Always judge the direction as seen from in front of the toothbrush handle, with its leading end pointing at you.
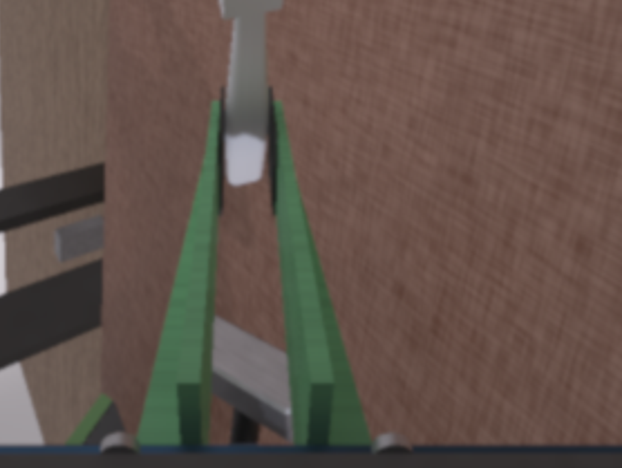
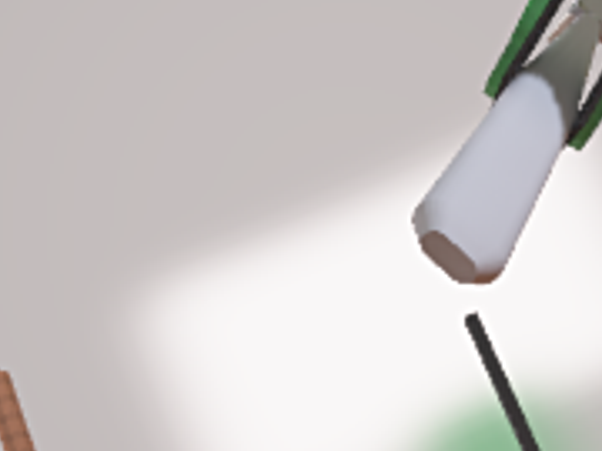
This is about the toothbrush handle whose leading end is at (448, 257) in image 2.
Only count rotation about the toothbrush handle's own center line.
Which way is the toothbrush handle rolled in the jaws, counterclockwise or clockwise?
clockwise
